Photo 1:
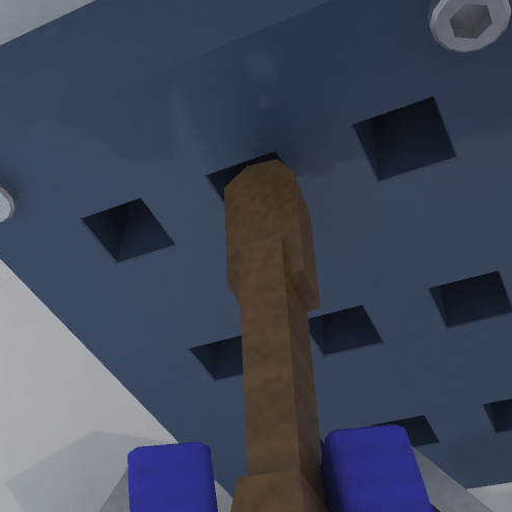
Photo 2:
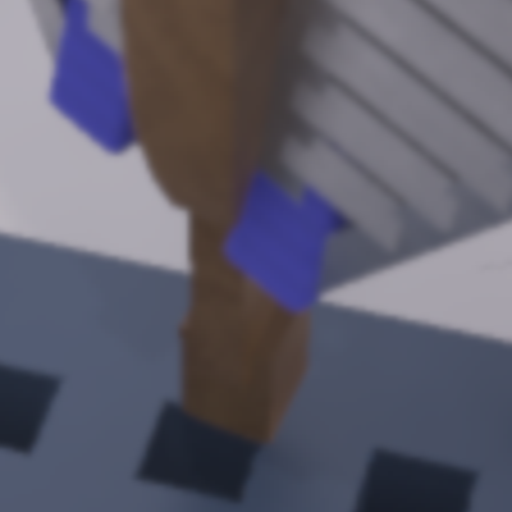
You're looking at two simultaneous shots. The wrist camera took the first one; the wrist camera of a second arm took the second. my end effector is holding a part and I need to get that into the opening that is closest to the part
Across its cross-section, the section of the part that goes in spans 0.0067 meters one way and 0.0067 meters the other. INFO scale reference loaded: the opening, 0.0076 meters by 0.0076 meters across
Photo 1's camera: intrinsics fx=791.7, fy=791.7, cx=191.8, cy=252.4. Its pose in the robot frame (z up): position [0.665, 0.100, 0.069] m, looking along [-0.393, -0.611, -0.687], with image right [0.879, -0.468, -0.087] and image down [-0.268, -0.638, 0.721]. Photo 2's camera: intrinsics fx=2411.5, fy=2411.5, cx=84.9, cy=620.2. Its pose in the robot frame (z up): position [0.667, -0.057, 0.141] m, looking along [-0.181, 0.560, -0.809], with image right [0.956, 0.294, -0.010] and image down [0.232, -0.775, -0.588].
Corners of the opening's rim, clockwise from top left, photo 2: (165, 399), (267, 422), (239, 501), (135, 477)
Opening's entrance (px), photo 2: (202, 449)
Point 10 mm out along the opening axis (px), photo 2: (206, 355)
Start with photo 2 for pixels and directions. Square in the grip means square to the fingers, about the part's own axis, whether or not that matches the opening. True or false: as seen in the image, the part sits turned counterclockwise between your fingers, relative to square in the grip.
True
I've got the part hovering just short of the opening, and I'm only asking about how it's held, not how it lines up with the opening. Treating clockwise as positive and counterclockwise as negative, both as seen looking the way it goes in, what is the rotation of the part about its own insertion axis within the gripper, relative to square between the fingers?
-20°
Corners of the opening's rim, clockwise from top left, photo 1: (206, 176), (275, 152), (305, 205), (238, 225)
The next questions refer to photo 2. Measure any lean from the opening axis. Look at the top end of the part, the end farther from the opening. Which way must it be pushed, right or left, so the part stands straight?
Right
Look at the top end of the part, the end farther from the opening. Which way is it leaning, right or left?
Left
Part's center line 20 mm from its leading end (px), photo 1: (279, 353)
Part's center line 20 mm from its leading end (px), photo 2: (246, 255)
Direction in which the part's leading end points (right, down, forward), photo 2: [0.05, 0.44, 0.89]
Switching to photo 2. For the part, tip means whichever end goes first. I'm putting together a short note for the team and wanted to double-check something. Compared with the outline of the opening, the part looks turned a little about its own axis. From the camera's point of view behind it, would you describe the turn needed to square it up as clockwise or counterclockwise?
Counterclockwise
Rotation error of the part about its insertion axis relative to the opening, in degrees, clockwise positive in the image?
+9
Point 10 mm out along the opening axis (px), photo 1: (252, 261)
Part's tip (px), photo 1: (266, 172)
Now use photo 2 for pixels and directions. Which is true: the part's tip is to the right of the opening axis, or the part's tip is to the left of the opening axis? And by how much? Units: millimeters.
3.0 mm right
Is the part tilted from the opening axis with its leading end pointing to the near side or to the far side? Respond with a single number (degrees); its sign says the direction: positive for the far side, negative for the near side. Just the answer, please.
10
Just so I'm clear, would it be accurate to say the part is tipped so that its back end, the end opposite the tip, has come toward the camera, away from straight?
Yes
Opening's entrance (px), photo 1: (256, 190)
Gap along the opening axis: 1.2 mm
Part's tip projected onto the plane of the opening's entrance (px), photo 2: (244, 428)
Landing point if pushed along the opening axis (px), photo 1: (266, 164)
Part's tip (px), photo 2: (245, 417)
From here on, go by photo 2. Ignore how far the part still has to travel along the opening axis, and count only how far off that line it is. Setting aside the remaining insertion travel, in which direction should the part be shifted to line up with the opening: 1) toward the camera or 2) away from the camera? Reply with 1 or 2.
1
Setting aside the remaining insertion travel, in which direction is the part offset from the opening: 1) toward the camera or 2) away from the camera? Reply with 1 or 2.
2
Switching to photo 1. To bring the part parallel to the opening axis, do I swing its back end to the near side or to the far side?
Near side
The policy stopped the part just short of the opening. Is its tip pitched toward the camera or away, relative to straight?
Its tip is pitched toward the camera.
